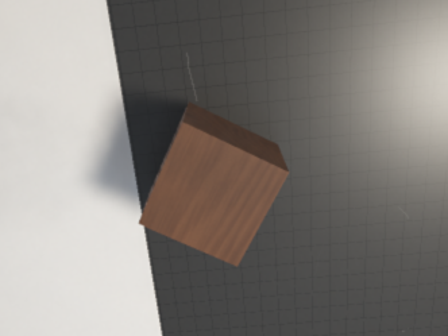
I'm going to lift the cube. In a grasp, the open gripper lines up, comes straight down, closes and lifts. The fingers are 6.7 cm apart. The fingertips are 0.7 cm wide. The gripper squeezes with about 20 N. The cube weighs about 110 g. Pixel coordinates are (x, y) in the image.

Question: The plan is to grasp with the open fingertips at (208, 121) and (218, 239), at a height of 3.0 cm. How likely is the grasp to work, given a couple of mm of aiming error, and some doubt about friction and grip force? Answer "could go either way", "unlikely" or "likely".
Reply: unlikely
